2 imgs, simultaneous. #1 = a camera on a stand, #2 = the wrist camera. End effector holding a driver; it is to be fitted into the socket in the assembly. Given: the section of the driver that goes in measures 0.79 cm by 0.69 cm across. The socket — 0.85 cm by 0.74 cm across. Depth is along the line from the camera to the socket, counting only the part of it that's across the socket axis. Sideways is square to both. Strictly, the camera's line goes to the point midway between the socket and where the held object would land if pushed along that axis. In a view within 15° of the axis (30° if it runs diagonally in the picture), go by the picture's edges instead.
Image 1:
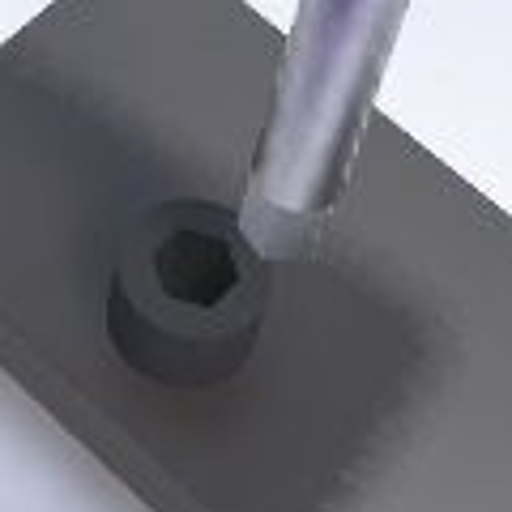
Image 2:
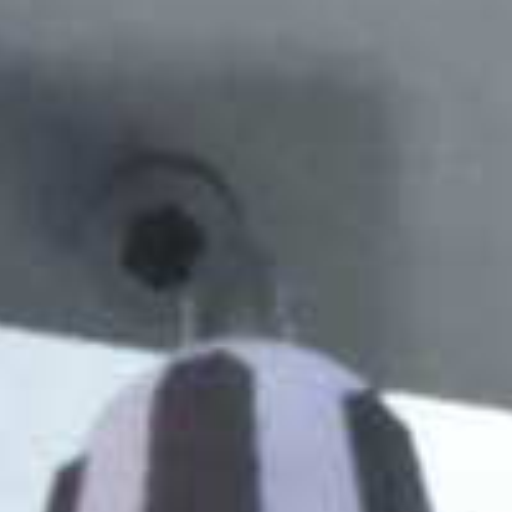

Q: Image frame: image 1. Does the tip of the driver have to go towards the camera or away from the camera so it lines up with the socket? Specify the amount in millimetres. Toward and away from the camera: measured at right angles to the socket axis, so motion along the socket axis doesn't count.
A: 1 mm away

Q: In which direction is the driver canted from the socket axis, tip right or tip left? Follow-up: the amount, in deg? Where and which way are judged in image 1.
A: 0°

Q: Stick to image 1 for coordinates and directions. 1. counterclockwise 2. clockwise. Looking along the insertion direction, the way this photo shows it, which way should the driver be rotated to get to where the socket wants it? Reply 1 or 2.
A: 2

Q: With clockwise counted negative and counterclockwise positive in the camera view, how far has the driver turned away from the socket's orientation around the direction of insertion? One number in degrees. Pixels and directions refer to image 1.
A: +17°

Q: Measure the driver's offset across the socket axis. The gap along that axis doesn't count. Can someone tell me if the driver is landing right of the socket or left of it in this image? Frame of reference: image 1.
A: It's landing right of it.

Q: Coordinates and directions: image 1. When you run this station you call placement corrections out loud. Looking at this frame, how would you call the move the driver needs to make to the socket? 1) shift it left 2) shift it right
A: 1
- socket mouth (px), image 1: [195, 267]
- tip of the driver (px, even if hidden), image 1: [280, 227]
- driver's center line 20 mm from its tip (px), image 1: [319, 109]
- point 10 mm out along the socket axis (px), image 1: [209, 215]
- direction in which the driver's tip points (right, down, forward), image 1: [0.00, 0.62, 0.78]
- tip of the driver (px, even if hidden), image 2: [235, 277]
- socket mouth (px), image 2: [163, 248]
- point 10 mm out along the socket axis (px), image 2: [162, 270]
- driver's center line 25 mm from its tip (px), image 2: [237, 344]
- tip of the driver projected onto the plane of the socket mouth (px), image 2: [233, 244]
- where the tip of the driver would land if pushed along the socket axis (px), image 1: [256, 302]
